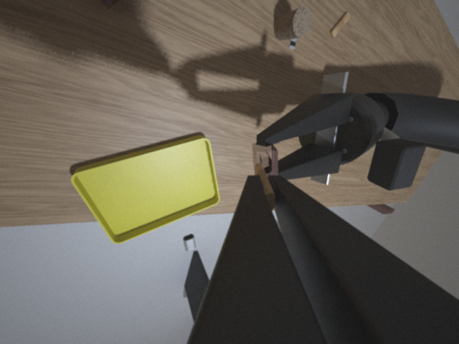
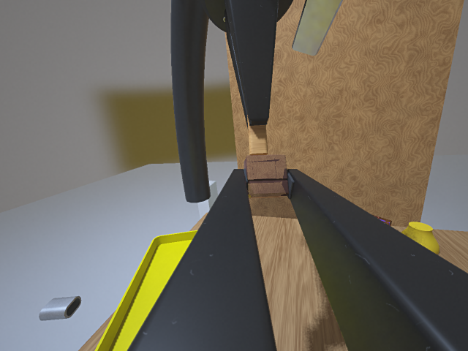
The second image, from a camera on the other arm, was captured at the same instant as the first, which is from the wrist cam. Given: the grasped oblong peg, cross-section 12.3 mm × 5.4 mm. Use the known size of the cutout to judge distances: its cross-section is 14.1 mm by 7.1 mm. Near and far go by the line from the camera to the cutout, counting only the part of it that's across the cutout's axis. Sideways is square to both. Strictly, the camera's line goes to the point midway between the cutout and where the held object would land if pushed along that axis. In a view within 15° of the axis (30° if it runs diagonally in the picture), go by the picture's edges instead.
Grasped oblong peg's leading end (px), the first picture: (258, 170)
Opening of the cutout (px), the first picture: (267, 165)
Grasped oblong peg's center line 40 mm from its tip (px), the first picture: (269, 202)
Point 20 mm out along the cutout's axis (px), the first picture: (272, 177)
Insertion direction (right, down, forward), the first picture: [0.02, -0.43, 0.90]
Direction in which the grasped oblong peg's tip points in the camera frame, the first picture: [0.01, -0.43, 0.90]
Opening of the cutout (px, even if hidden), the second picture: (263, 158)
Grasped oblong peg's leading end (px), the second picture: (258, 154)
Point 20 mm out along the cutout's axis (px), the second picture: (261, 128)
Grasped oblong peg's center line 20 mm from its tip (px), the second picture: (256, 126)
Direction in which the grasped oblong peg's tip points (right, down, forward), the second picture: [0.03, 0.98, -0.19]
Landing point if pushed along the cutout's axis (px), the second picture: (259, 161)
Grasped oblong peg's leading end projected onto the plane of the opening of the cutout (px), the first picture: (257, 167)
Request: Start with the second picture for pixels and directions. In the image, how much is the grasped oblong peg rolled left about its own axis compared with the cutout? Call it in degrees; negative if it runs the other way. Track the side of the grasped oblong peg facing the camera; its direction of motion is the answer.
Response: 6
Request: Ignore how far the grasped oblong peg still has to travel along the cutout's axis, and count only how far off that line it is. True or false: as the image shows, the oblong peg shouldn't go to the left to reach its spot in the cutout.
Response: True
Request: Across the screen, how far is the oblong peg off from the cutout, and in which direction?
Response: 2.8 mm to the left
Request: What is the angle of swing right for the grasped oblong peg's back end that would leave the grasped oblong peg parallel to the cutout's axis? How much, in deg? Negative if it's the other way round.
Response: 0
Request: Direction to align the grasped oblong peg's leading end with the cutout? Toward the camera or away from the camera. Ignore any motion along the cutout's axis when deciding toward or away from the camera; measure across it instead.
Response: Toward
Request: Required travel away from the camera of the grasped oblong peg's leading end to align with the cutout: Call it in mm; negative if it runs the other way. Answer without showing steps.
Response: -6.8
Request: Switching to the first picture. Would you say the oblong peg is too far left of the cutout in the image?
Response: Yes
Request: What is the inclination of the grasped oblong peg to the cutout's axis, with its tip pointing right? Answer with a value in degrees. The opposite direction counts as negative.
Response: 0
